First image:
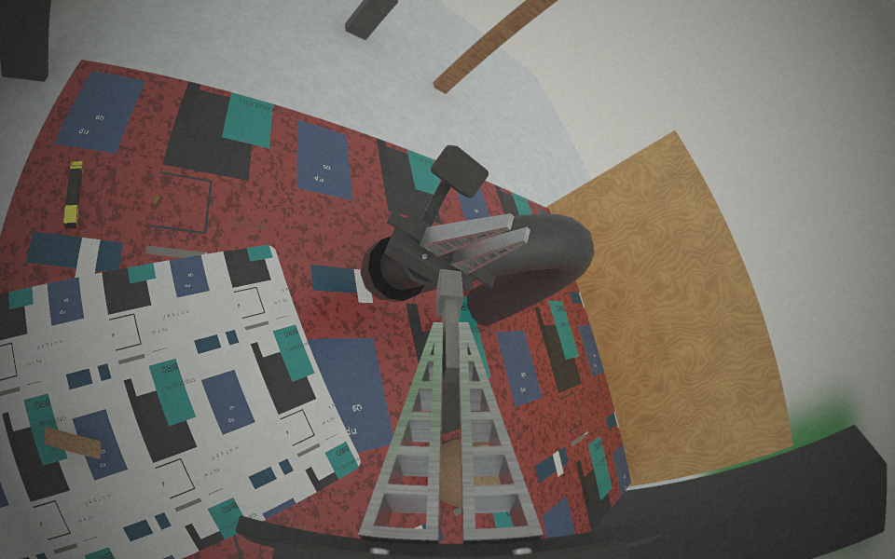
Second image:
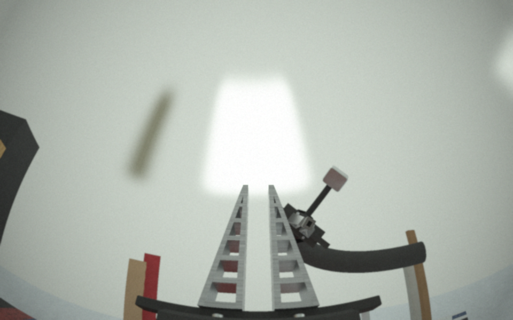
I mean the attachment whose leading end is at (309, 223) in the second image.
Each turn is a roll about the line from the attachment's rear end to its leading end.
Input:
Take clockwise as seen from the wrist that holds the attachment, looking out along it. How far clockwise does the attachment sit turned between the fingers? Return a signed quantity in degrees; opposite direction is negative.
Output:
9
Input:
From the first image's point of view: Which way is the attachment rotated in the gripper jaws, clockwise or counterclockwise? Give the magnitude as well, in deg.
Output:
Clockwise, 9 degrees
